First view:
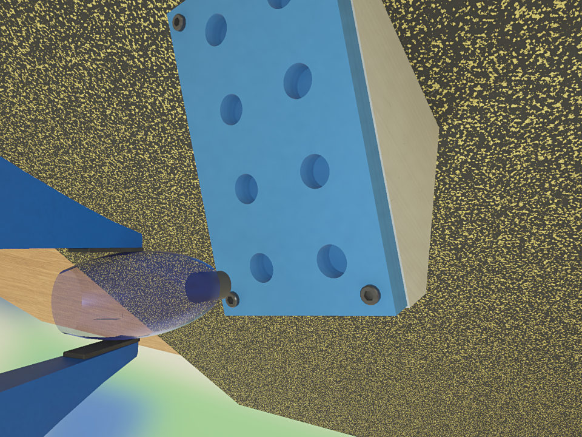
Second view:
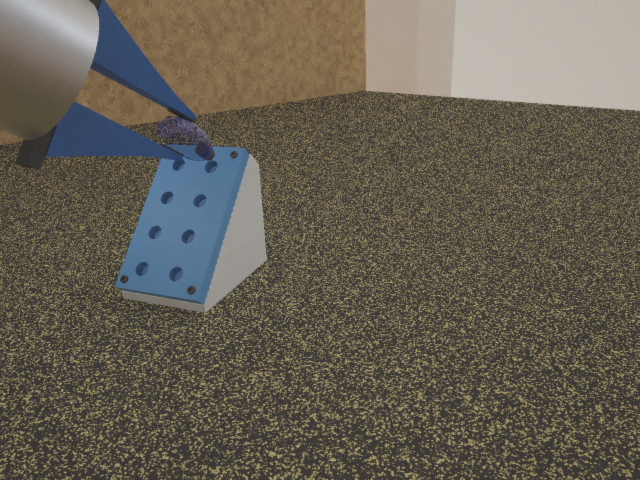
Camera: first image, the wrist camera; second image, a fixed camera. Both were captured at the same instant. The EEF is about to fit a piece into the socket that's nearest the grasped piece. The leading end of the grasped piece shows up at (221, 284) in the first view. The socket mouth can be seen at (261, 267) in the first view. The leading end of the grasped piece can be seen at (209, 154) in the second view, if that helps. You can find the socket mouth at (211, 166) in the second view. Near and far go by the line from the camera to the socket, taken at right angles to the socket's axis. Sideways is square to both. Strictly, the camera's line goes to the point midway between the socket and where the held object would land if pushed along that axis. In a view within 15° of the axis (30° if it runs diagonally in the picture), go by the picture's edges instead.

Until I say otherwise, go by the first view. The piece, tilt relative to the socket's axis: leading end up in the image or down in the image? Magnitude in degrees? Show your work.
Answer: Leading end at (221, 284)
30 mm back along its center line: (123, 295)
If it were straight, that would be at (124, 319)
The difference has a component of 23.1 px up in the image
At about 4.52 px/mm, that's 23.1 / 4.52 = 5.1 mm
Its tail end leans asin(5.1 / 30) = 10° that way, so its leading end points down in the image
Final answer: Down, 10 degrees
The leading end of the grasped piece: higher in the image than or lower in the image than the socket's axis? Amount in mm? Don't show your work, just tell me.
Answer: Lower, 0.8 mm
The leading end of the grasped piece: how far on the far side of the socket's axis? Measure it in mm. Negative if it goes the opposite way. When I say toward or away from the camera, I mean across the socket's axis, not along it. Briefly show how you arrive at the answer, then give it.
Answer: The first view: leading end at (221, 284), socket at (261, 267)
The second view: leading end at (209, 154), socket at (211, 166)
Let g be the gap along the axis, d the offset away from the first view's camera, and s the offset downward in the first view
s ≈ 0.8 mm
In the first view it looks 12.1 mm out along the axis: 0.67 g + 0.74 d = 12.1
In the second view it looks 5.7 mm out along the axis: 0.67 g - 0.52 d + 0.54 s = 5.7
Solving: g = 12.1 mm, d = 5.4 mm
Final answer: +5.4
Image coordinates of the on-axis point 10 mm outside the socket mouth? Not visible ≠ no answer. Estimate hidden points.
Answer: (238, 275)
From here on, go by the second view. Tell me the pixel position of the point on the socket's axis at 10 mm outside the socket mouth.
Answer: (203, 158)
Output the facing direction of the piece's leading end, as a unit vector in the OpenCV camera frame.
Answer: [0.35, 0.21, 0.92]
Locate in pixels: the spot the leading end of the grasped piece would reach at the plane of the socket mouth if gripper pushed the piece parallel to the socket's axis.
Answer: (218, 164)
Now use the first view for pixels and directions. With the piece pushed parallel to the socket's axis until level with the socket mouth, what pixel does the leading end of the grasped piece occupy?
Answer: (249, 274)
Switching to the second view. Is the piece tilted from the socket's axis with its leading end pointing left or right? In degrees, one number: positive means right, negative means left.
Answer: +9
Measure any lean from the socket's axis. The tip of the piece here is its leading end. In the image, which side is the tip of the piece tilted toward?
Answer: Right
